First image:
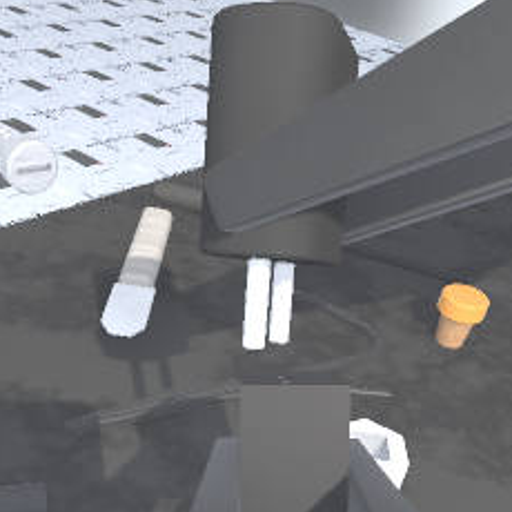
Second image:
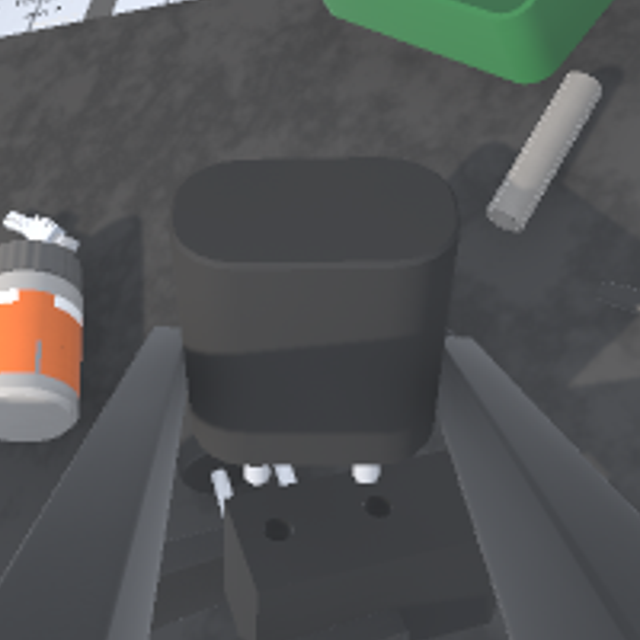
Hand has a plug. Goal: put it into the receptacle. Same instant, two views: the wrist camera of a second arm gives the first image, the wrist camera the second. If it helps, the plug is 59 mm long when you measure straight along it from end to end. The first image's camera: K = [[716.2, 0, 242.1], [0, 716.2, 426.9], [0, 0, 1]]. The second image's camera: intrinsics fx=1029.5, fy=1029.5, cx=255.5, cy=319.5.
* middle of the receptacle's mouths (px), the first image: (284, 379)
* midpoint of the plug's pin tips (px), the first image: (266, 345)
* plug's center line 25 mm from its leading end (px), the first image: (276, 222)
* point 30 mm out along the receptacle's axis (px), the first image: (286, 236)
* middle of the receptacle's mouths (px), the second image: (328, 517)
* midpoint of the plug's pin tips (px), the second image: (311, 475)
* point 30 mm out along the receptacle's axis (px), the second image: (339, 394)
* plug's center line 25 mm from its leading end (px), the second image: (312, 379)
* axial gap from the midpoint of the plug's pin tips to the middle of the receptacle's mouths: 7.3 mm
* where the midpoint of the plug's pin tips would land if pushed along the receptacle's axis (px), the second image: (309, 503)
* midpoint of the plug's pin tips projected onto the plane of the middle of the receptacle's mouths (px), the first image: (266, 379)
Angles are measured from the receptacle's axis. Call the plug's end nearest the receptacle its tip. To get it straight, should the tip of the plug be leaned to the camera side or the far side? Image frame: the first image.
Lean it 4° to the camera side.
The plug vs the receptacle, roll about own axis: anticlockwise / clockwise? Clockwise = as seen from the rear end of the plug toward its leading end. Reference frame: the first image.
clockwise
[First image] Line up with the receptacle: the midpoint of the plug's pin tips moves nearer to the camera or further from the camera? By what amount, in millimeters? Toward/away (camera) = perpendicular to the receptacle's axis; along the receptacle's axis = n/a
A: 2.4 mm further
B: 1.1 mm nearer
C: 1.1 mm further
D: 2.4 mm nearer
A
